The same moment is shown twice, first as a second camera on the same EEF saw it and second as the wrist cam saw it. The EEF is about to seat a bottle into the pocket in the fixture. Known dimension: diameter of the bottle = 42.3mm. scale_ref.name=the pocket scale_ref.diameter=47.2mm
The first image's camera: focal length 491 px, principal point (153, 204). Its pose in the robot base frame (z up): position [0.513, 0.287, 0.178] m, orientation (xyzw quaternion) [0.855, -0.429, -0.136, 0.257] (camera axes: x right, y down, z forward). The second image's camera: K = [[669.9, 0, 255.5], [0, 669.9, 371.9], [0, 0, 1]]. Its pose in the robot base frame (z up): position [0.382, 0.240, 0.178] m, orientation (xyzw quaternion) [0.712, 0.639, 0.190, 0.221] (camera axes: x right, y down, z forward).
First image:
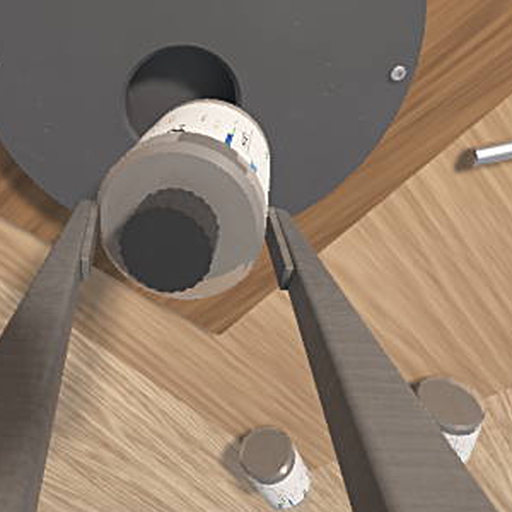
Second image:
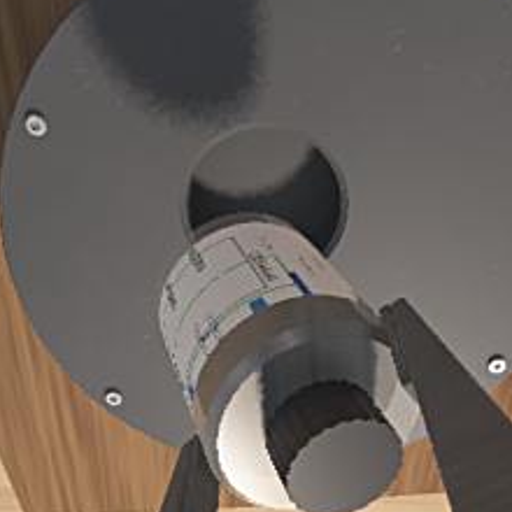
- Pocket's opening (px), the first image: (180, 106)
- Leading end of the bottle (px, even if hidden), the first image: (207, 159)
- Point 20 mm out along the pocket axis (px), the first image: (182, 126)
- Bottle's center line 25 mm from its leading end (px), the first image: (196, 183)
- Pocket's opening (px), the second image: (263, 210)
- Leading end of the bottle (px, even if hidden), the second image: (238, 292)
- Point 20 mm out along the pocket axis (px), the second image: (263, 235)
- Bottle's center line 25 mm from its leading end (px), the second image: (267, 341)
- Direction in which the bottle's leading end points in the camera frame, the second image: [-0.28, -0.53, 0.80]
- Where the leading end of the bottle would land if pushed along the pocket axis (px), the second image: (243, 224)
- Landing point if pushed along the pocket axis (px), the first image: (198, 108)
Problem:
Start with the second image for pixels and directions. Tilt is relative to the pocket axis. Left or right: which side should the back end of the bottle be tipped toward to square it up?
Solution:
Left
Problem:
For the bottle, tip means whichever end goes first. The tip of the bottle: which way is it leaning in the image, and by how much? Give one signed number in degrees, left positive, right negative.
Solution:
17°
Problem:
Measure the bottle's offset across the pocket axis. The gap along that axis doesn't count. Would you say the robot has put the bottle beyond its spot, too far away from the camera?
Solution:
Yes
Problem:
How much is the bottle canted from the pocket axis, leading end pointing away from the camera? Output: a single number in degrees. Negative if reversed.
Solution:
1
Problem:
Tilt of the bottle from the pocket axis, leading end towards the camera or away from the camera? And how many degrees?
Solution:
1° away
